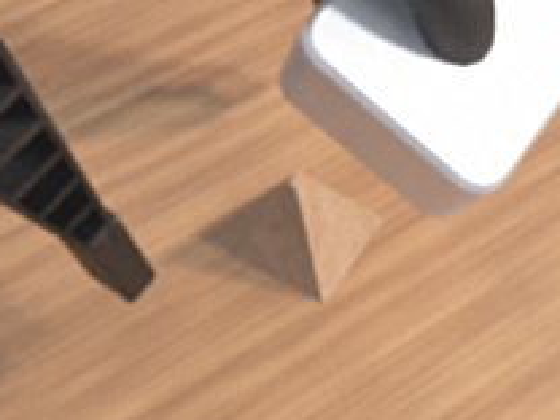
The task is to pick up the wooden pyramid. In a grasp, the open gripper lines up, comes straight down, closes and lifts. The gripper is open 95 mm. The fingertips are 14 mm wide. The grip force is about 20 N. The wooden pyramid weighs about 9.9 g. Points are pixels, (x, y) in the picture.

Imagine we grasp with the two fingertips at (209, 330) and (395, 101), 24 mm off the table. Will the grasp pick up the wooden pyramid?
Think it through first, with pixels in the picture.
Way in: clear.
The fingers overlap it by 12 mm from their tips.
Width at the pads: 12 mm
Once gripped, the pads press on it about 25° from head-on.
Weight: about 9.9 g
Center of mass: (306, 221), 2 mm horizontally from the middle of where it's gripped
The pads can hold that.
Answer: Yes
